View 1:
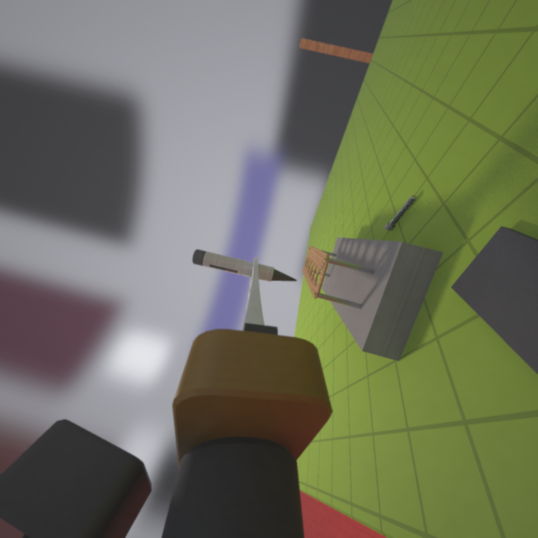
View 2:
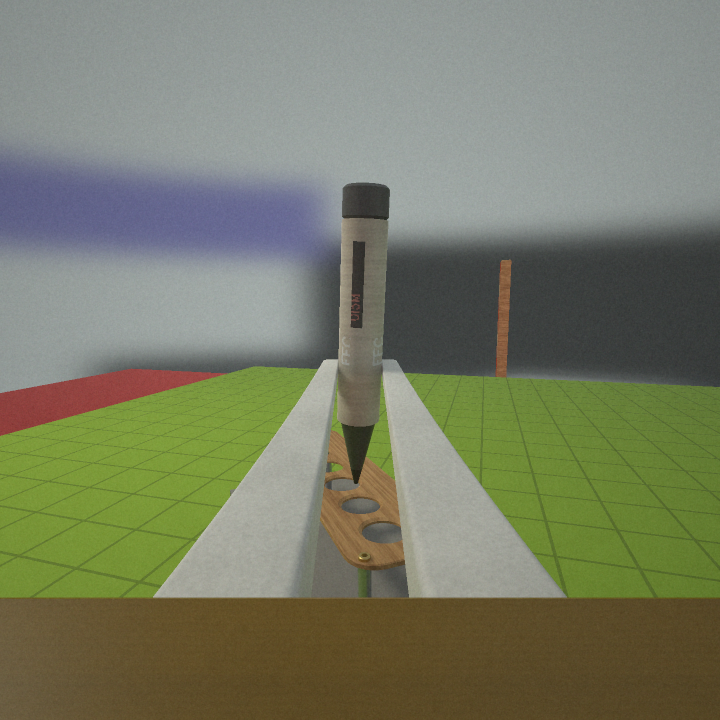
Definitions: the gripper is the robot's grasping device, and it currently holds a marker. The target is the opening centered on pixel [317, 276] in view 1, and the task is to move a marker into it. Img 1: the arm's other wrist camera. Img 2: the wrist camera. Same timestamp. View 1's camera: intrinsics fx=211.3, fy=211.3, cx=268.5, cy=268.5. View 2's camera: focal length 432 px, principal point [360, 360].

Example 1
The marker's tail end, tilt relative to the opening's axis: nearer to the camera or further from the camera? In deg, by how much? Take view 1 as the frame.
6 degrees nearer

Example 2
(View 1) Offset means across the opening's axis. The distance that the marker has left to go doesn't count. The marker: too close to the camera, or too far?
Too far

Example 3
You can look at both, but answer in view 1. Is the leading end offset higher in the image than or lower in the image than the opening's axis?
lower

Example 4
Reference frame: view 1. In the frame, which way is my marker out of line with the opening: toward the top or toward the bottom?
bottom

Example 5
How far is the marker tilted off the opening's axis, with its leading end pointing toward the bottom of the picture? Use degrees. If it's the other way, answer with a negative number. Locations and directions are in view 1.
-1

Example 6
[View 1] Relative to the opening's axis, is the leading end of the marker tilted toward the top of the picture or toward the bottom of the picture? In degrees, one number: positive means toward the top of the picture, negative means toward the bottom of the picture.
1
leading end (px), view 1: [296, 280]
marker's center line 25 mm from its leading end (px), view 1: [273, 275]
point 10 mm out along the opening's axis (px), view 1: [308, 274]
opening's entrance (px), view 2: [384, 529]
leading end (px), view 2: [355, 482]
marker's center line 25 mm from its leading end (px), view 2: [358, 422]
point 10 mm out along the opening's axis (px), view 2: [384, 505]
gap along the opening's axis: 19.1 mm
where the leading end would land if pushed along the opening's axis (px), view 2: [356, 529]
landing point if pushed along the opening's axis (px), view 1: [314, 285]
